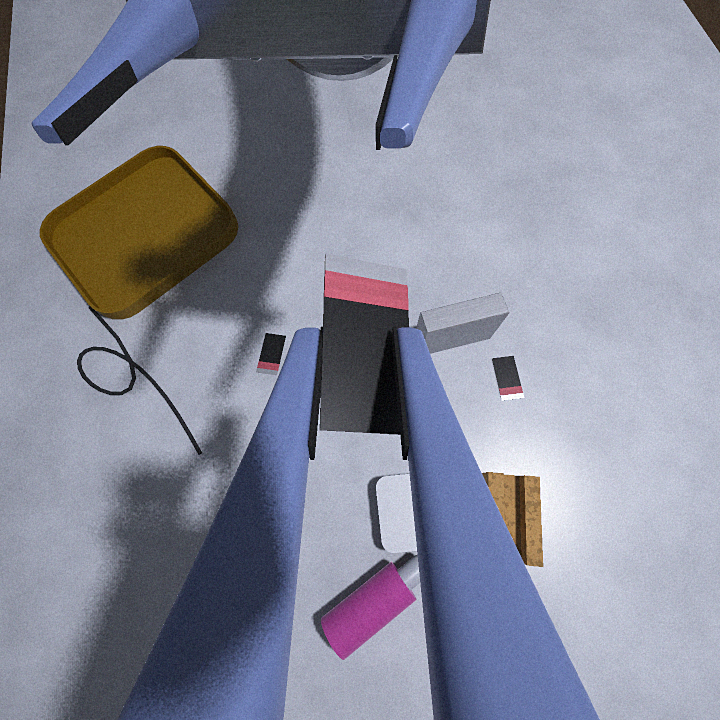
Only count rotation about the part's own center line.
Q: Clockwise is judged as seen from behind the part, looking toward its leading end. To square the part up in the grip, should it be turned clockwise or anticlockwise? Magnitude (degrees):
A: 19° anticlockwise
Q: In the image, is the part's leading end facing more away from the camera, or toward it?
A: Away
